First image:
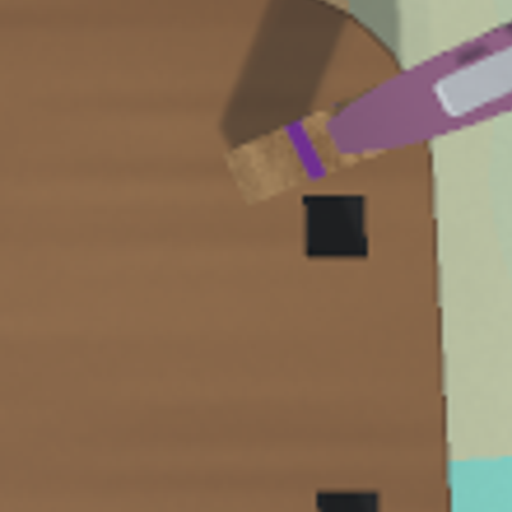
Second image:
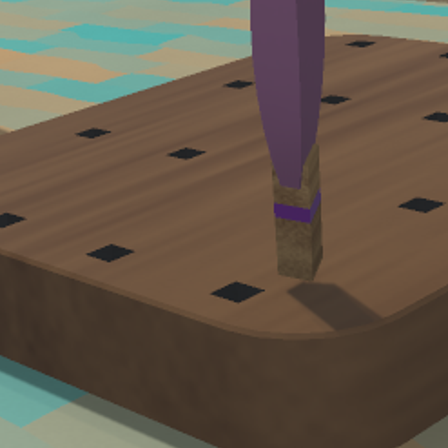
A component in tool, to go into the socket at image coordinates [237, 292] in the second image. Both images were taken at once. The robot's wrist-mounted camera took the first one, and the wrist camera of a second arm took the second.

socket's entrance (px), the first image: [335, 226]
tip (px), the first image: [255, 170]
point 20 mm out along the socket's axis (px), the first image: [433, 242]
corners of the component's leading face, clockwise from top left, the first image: [221, 154], [263, 135], [289, 186], [246, 206]
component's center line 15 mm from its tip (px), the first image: [375, 120]
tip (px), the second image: [300, 267]
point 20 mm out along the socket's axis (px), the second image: [225, 113]
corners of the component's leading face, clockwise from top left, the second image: [288, 252], [322, 258], [312, 282], [278, 275]
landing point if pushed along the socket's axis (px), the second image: [301, 283]
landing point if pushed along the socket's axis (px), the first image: [247, 169]
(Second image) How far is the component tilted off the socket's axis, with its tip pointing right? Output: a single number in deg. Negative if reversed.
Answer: 0
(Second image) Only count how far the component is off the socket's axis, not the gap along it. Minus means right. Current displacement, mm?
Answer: -7.0 mm
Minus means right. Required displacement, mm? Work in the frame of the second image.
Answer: 7.0 mm
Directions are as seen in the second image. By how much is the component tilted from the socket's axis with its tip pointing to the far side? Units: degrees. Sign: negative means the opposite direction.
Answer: 21
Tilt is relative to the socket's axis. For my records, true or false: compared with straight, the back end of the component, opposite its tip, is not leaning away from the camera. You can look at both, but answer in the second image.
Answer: True
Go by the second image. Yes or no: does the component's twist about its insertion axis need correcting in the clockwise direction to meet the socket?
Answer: Yes
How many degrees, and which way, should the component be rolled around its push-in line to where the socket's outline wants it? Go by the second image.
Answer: 22° clockwise.
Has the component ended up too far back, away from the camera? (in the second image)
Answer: Yes
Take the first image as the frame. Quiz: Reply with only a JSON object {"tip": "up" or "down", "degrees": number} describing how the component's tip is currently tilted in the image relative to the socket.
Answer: {"tip": "down", "degrees": 16}
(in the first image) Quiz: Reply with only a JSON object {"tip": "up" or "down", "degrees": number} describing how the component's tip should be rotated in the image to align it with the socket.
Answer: {"tip": "up", "degrees": 16}
